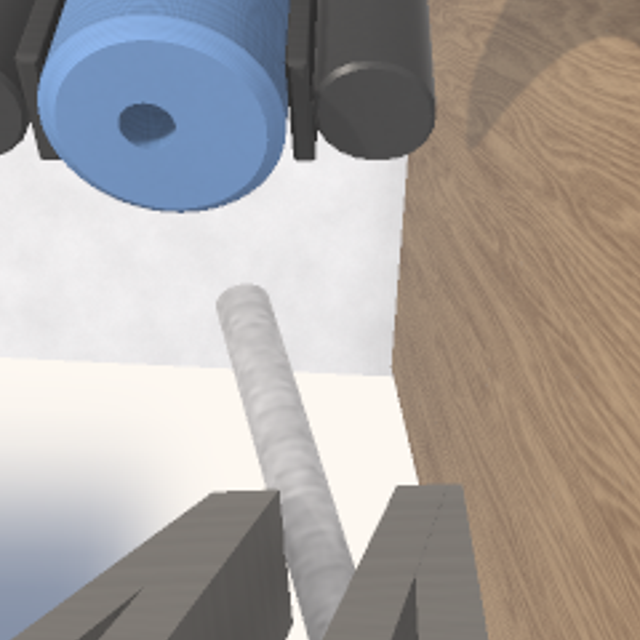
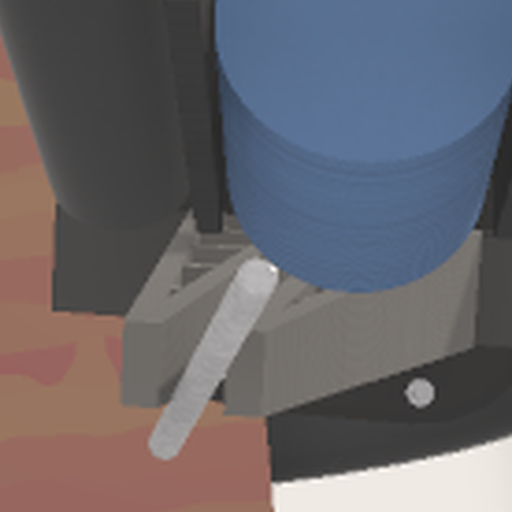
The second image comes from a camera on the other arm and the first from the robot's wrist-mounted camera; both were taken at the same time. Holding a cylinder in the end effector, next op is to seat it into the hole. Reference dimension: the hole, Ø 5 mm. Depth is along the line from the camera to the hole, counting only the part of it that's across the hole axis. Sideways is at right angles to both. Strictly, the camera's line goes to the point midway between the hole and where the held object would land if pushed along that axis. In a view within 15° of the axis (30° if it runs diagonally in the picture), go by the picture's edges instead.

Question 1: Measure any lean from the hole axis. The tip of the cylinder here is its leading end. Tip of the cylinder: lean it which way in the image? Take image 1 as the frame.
Right

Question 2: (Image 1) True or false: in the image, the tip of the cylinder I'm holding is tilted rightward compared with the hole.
False

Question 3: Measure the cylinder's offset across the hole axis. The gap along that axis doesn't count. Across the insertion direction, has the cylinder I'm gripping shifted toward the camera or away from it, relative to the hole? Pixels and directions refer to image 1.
It has shifted toward the camera.

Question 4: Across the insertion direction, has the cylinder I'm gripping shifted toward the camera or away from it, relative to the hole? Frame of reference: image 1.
It has shifted toward the camera.

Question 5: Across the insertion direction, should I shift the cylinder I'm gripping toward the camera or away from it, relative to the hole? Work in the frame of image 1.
I should shift it away from the camera.

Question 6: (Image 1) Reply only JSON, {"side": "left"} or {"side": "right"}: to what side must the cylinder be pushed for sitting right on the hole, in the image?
{"side": "left"}

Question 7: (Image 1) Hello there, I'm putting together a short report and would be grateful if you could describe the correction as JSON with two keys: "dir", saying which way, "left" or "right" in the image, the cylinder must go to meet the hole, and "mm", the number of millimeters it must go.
{"dir": "left", "mm": 10}

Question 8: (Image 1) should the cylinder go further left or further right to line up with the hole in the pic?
further left
